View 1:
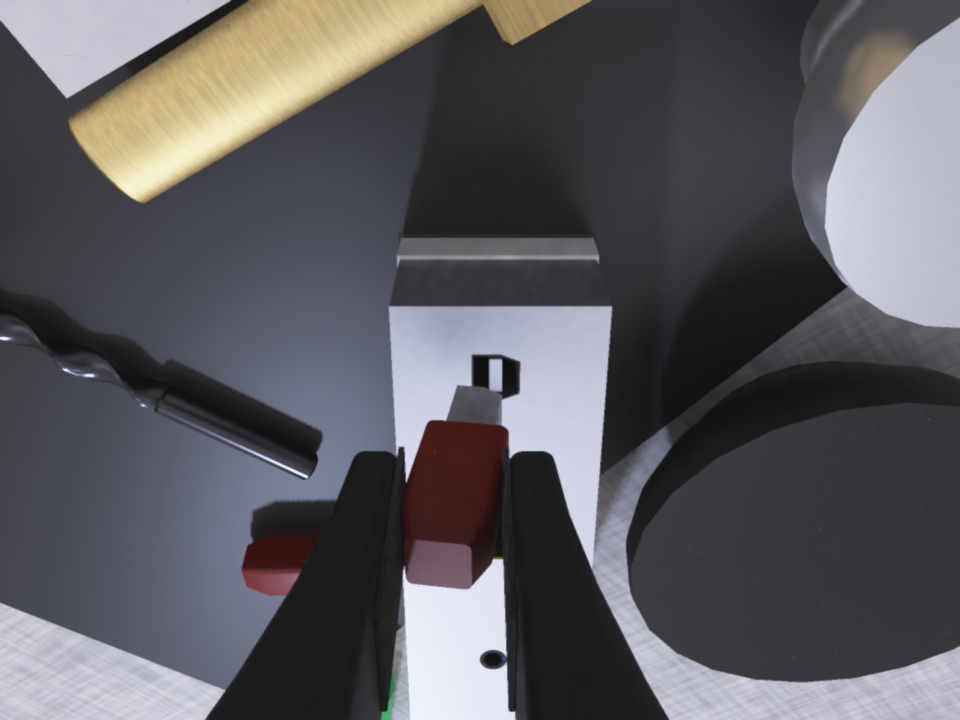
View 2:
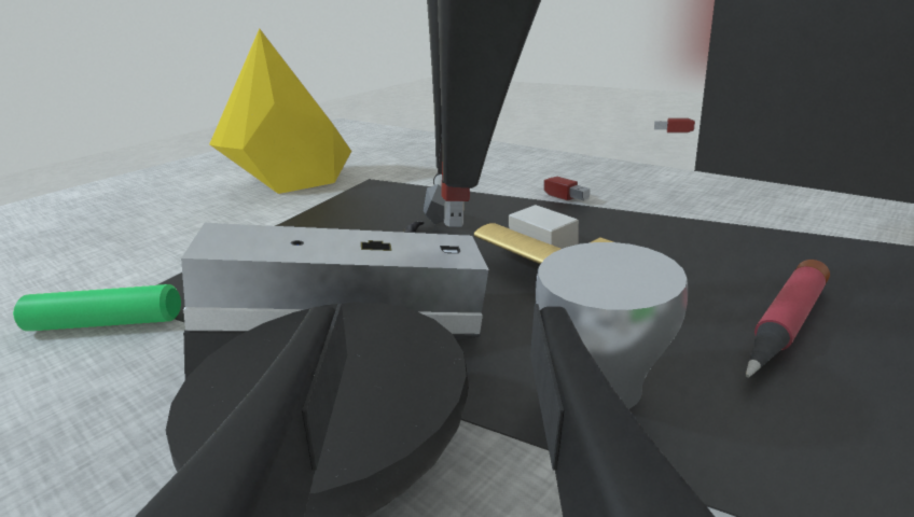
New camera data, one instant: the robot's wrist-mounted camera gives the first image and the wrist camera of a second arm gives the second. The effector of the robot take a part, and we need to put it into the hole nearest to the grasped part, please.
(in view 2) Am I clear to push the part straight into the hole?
Not yet. Swing the part's tail end 5° to the right and 8° toward the viewer, pivoting on its leading end. Shift the part 2.9 mm toward the viewer. Then push it straight in.
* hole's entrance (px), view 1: (495, 377)
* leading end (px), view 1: (479, 406)
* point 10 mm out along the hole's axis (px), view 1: (496, 407)
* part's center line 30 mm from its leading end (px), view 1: (447, 530)
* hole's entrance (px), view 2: (450, 249)
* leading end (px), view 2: (454, 225)
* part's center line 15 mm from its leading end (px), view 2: (455, 192)
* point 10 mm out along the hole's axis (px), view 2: (453, 229)
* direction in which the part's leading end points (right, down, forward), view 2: [-0.04, 0.96, 0.27]
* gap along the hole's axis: 11.1 mm
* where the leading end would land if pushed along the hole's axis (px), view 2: (451, 247)
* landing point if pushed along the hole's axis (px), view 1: (479, 373)
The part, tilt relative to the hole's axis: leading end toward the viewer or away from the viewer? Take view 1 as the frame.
toward
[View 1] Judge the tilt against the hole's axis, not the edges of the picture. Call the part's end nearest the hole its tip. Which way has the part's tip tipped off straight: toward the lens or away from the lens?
Toward the lens, by 3°.
